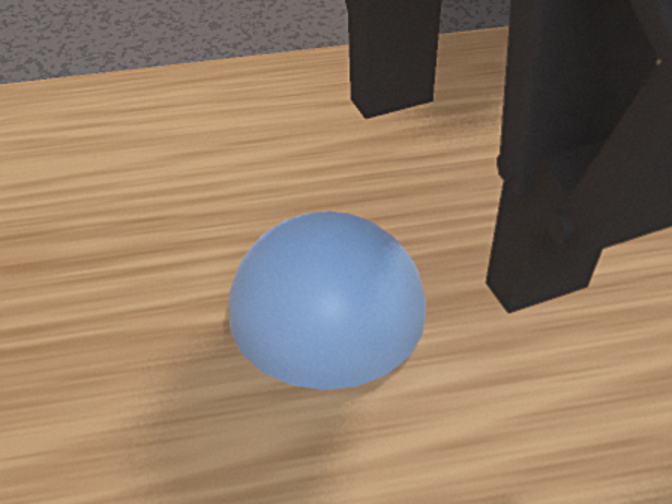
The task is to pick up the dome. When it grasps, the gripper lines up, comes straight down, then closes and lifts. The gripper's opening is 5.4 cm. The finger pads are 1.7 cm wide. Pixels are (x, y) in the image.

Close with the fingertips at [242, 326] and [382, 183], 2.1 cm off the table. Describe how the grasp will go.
It slips out as the fingers close.
